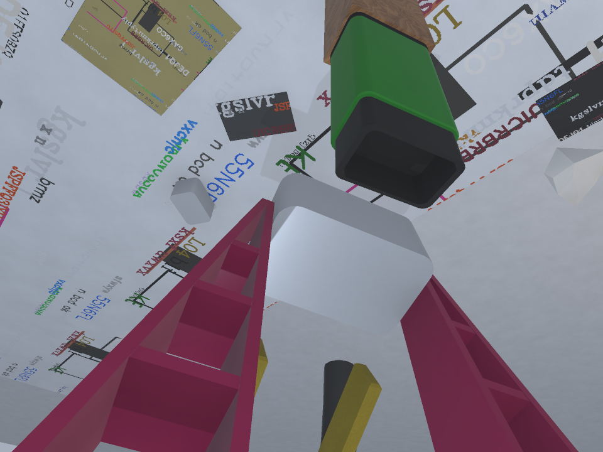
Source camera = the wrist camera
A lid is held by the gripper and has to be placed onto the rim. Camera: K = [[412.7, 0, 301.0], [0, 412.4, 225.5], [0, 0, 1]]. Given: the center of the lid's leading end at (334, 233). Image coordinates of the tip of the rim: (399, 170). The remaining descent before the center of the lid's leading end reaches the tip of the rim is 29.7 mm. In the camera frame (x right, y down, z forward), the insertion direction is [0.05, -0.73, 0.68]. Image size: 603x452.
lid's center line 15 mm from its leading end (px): (338, 259)
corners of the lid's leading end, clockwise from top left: (286, 167), (419, 222), (375, 290), (252, 244)
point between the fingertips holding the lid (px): (336, 247)
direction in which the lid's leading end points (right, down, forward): [0.00, -0.47, 0.88]
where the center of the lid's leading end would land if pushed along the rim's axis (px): (334, 172)

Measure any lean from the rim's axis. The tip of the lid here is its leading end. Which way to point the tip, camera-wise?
Toward the camera.

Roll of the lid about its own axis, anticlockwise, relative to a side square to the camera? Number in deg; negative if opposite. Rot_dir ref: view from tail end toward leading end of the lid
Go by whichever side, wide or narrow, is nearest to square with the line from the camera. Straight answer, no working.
-33

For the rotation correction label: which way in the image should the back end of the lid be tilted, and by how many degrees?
Left, 6°

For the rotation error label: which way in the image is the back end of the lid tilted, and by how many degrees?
Right, 6°
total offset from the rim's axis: 23.1 mm
